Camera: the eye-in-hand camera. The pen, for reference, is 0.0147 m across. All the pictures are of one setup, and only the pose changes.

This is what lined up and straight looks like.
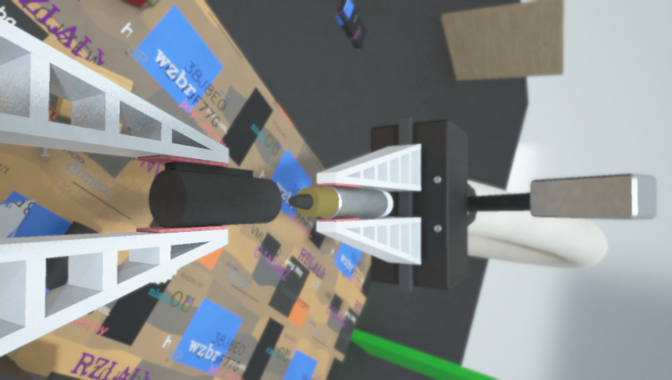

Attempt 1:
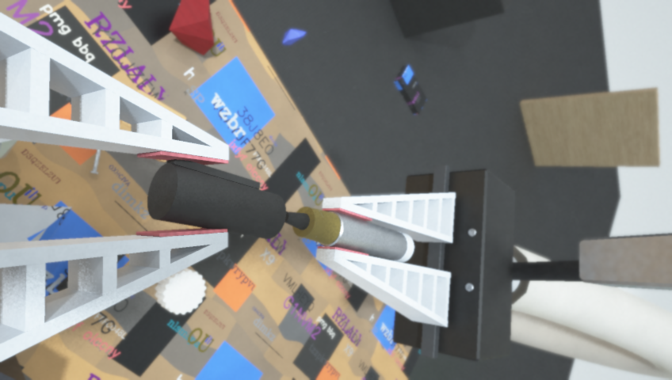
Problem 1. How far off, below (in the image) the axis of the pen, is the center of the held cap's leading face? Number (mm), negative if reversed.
1
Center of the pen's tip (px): (284, 216)
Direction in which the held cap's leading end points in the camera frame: [0.63, 0.21, 0.75]
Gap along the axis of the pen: 10 mm

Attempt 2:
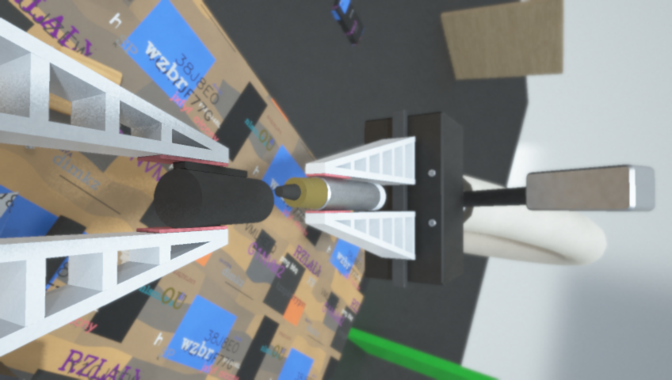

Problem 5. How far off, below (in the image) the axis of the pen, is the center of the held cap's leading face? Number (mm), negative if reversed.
4
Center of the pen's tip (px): (278, 191)
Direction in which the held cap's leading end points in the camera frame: [0.33, 0.02, 0.94]
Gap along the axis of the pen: 11 mm

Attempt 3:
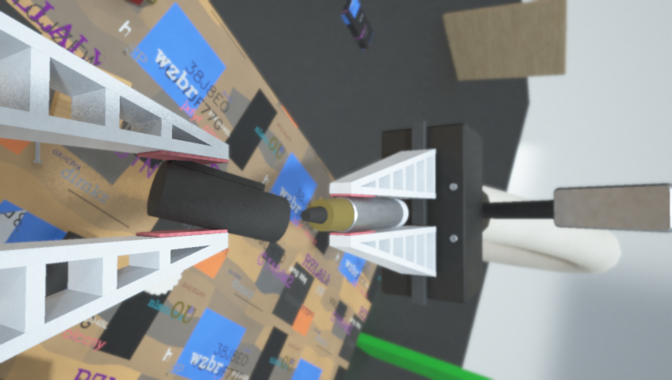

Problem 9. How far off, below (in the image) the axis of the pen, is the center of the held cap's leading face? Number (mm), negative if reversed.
1
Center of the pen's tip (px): (305, 215)
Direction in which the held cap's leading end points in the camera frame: [0.78, 0.25, 0.58]
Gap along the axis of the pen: 11 mm

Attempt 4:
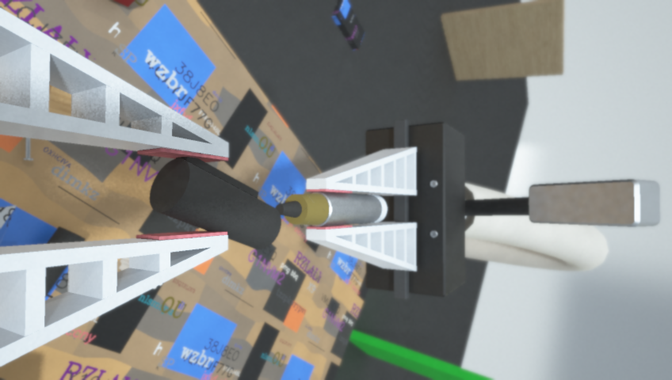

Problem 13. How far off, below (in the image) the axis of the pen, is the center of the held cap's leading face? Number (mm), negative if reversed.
7
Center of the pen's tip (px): (279, 209)
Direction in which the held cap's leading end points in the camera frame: [0.51, 0.35, 0.79]
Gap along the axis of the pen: 10 mm

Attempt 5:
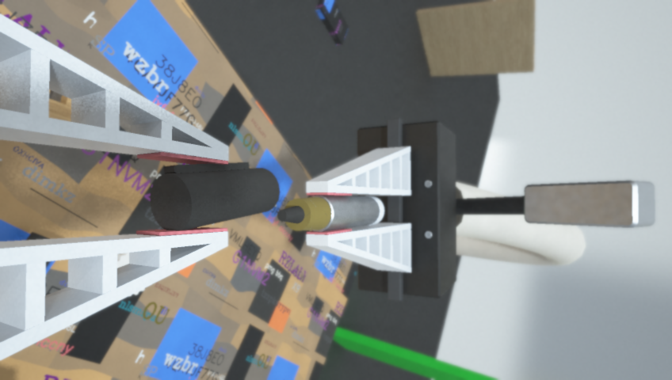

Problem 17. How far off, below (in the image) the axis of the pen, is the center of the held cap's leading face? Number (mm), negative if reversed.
-10
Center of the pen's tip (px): (281, 215)
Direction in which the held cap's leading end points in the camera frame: [0.46, -0.10, 0.88]
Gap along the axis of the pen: 2 mm

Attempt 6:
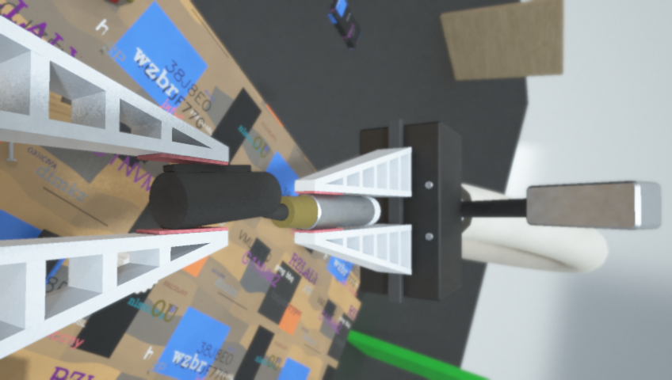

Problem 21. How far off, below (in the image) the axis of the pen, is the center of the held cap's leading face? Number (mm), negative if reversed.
-7
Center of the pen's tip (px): (264, 212)
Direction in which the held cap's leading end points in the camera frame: [0.50, -0.06, 0.86]
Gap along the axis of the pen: 1 mm

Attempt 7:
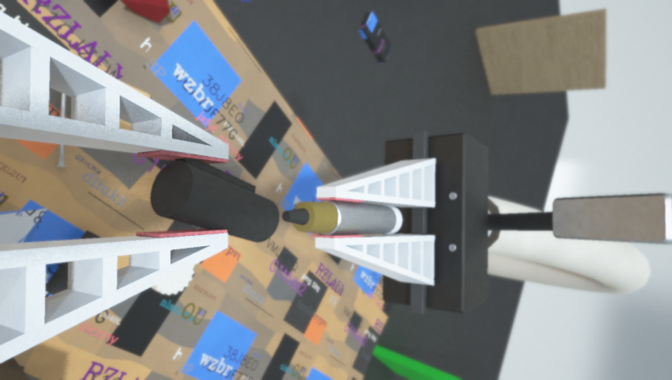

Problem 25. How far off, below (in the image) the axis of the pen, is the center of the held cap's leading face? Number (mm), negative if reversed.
2
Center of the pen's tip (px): (286, 216)
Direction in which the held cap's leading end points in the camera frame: [0.46, 0.26, 0.85]
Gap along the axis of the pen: 12 mm
